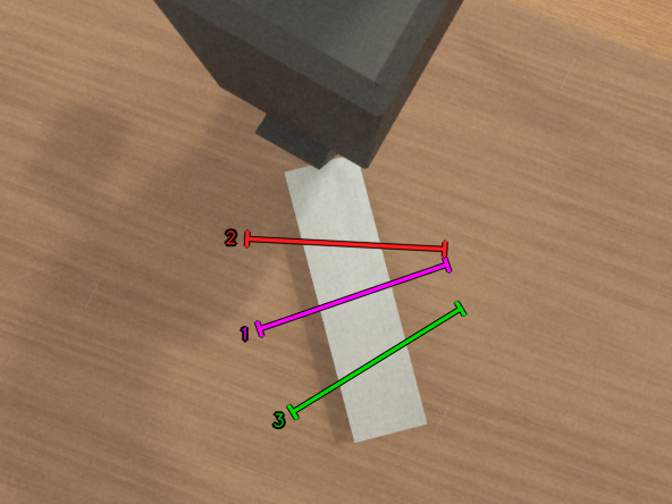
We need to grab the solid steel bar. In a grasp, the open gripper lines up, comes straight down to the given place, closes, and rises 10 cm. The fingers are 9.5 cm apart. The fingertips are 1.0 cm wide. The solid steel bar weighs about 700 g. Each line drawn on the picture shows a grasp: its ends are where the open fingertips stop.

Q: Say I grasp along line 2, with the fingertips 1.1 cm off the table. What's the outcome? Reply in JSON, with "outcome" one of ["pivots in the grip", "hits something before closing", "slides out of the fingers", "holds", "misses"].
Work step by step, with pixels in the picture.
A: Open fingertips: [247, 238] and [444, 249]
Way in: clear.
The fingers overlap it by 0.9 cm from their tips.
Width at the pads: 3.9 cm
Once gripped, the pads press on it about 15° from head-on.
Weight: about 700 g
Center of mass: [355, 295], 2.5 cm horizontally from the middle of where it's gripped
That's more twist than the pads can resist.
Answer: {"outcome": "pivots in the grip"}
